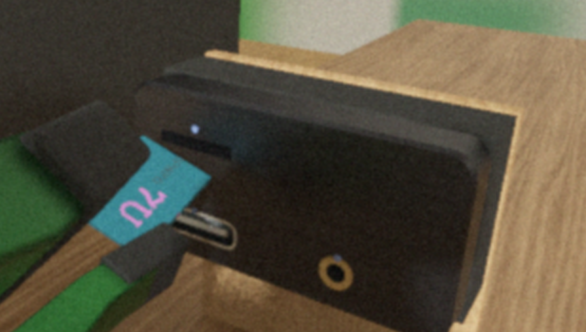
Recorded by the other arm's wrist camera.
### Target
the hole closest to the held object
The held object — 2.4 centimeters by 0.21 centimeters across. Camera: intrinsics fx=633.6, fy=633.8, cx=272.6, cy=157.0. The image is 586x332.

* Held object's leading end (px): (176, 157)
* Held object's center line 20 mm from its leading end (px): (132, 202)
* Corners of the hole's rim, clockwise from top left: (161, 128), (231, 147), (231, 161), (161, 141)
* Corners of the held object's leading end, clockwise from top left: (143, 135), (211, 176), (210, 180), (143, 139)
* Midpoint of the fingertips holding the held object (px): (120, 215)
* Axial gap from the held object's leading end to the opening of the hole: 0.0088 m
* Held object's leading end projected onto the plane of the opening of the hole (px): (195, 149)

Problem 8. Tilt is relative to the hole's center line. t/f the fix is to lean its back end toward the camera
true

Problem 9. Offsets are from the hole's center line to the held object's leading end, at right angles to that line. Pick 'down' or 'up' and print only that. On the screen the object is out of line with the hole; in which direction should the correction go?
up

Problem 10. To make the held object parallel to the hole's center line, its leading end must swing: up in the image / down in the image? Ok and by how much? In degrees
17° down

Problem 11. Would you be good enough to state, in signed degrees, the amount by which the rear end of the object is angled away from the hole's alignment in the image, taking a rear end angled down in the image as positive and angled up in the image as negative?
+17°

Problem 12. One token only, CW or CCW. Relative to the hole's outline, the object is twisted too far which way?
CW

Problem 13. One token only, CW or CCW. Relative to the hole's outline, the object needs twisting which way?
CCW
